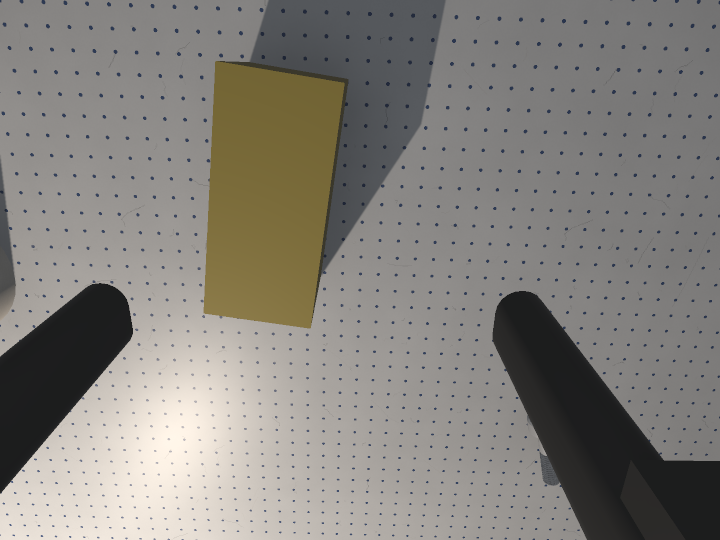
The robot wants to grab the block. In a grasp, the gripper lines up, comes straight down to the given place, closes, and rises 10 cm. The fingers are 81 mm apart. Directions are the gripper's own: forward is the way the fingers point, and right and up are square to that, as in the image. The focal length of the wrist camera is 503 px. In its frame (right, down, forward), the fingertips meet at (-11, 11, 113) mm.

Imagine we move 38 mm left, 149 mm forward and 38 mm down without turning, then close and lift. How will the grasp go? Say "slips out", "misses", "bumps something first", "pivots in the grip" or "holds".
holds

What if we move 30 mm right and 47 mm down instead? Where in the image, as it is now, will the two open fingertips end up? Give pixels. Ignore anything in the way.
(277, 478) and (588, 484)

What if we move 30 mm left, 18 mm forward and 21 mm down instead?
(63, 351) and (360, 356)
